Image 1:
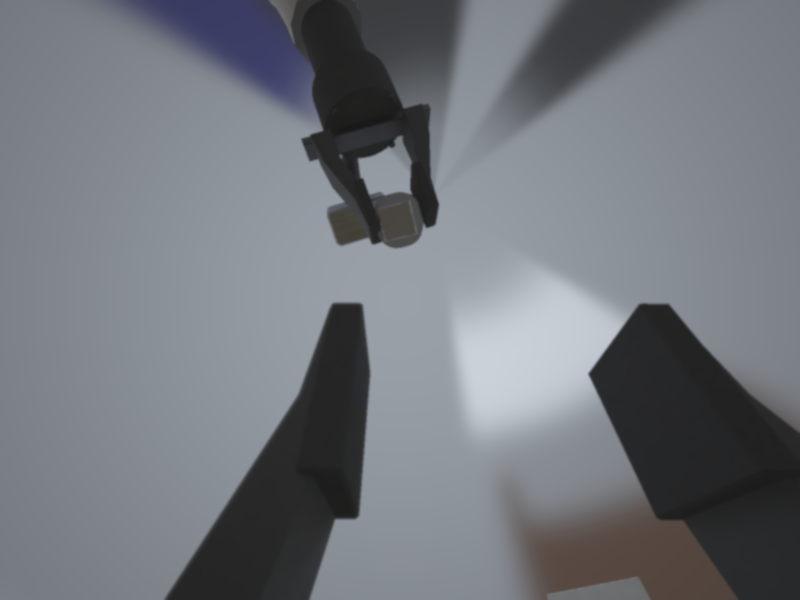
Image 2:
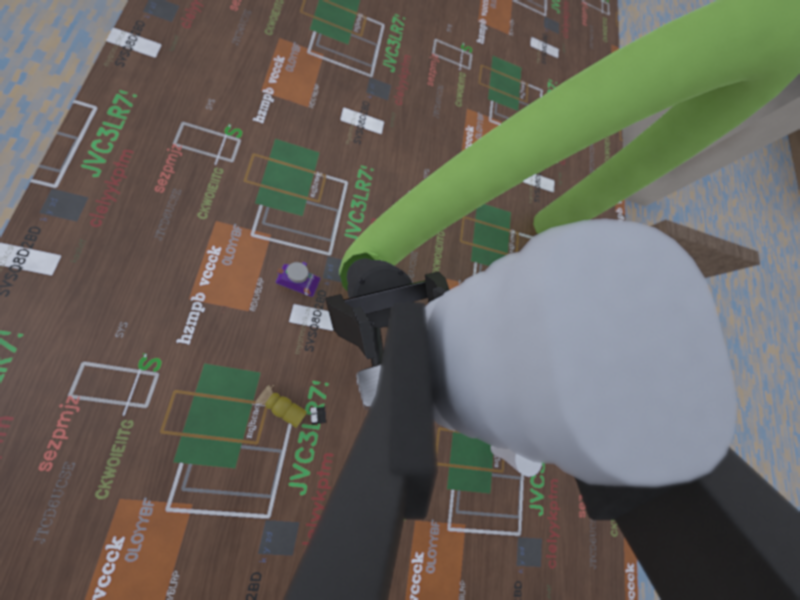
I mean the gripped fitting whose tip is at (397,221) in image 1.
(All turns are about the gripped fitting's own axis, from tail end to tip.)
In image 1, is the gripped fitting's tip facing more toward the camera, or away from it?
Toward
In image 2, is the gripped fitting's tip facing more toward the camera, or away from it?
Away
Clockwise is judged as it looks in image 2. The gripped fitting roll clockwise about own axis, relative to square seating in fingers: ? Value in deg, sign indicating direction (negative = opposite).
-2
